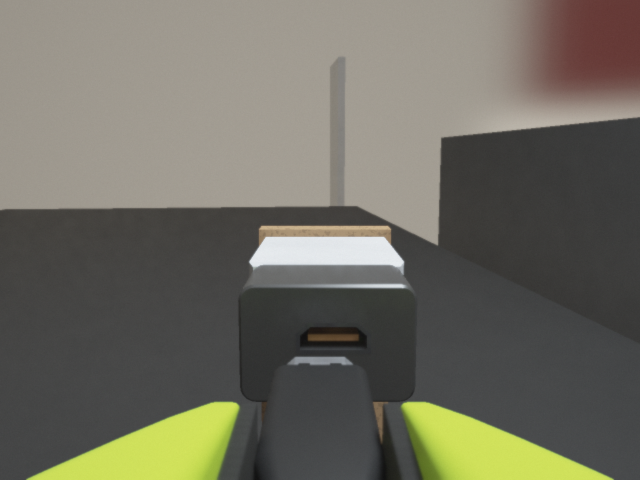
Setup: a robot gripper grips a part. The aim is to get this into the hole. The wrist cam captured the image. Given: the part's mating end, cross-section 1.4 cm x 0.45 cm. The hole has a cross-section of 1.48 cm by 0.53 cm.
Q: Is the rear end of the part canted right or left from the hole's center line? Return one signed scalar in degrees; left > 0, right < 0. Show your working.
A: Tip at (320, 367)
30 mm back along its center line: (320, 440)
If it were straight, that would be at (319, 439)
The difference has a component of 0.0 px left
At about 6.68 px/mm, that's 0.0 / 6.68 = 0.0 mm
Its rear end leans asin(0.0 / 30) = 0° that way
Answer: 0
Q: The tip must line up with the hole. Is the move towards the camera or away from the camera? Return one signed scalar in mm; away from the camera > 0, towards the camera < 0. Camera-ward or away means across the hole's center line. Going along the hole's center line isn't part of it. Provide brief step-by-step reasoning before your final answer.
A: Tip at (320, 367), hole at (333, 338)
Gap along the axis ≈ 12.0 mm
Pushed straight in, it lands at (320, 348)
Its miss has a component of 9.1 px away from the camera
Scale that way ≈ 4.37 px/mm
Offset = 9.1 / 4.37 = 2.1 mm
Answer: -2.1
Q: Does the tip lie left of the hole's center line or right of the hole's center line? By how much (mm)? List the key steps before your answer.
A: Tip at (320, 367), hole at (333, 338)
Gap along the axis ≈ 12.0 mm
Pushed straight in, it lands at (320, 348)
Its miss has a component of 13.7 px left
Scale that way ≈ 4.53 px/mm
Offset = 13.7 / 4.53 = 3.0 mm
Answer: Left, 3.0 mm
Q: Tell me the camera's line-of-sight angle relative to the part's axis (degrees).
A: 21 degrees
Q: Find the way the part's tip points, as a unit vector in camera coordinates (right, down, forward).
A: [0.00, -0.15, 0.99]
